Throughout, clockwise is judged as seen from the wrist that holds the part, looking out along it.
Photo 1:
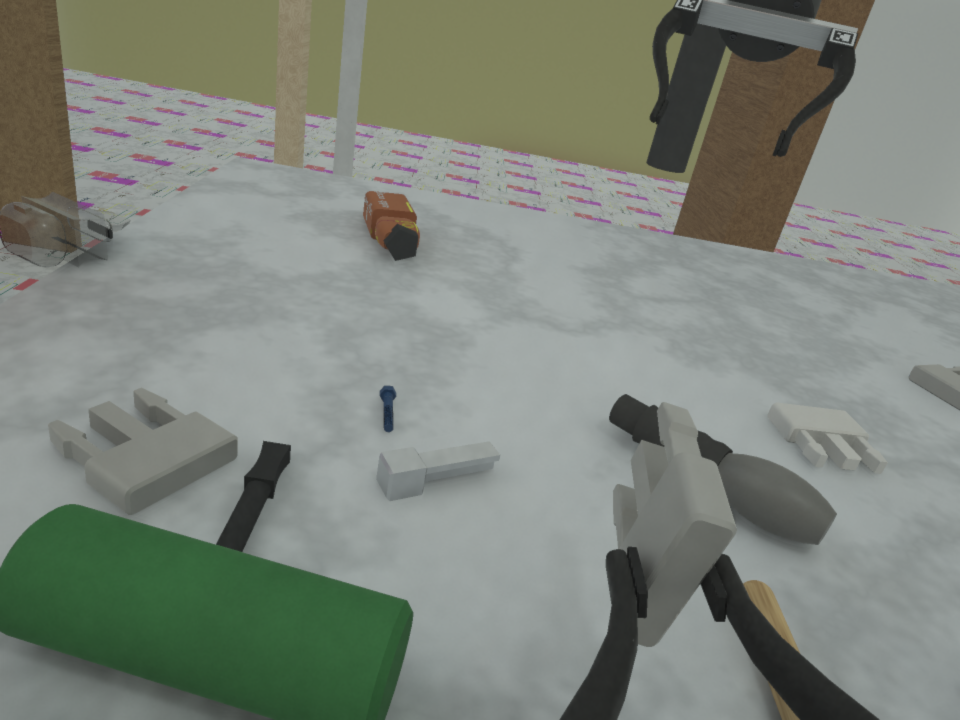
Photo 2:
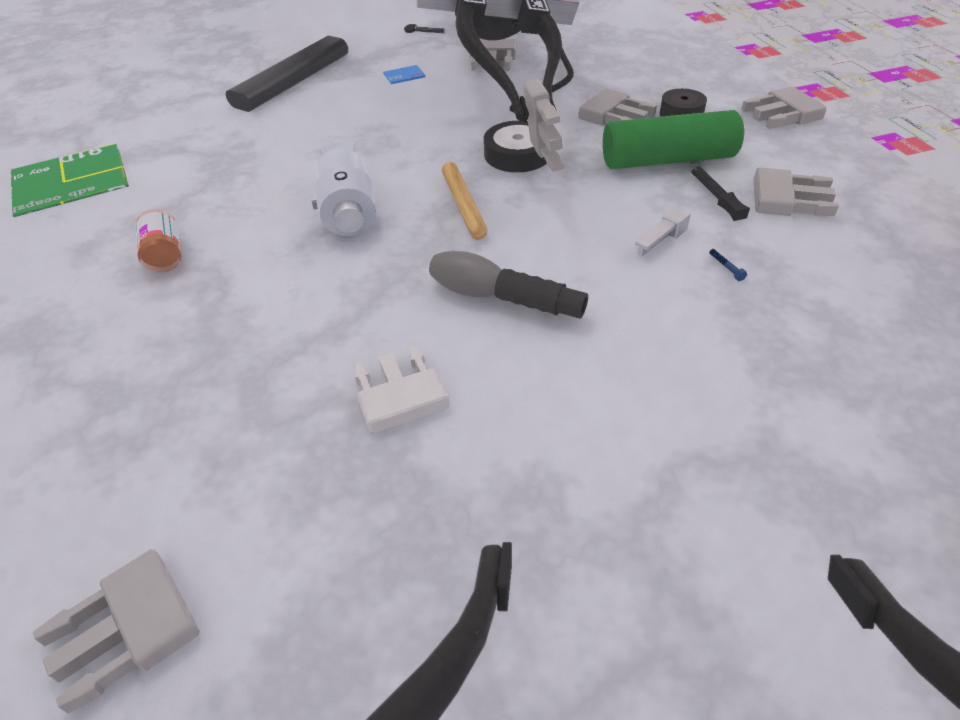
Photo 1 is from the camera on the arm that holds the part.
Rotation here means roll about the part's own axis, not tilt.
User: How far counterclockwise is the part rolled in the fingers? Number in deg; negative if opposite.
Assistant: -19.6
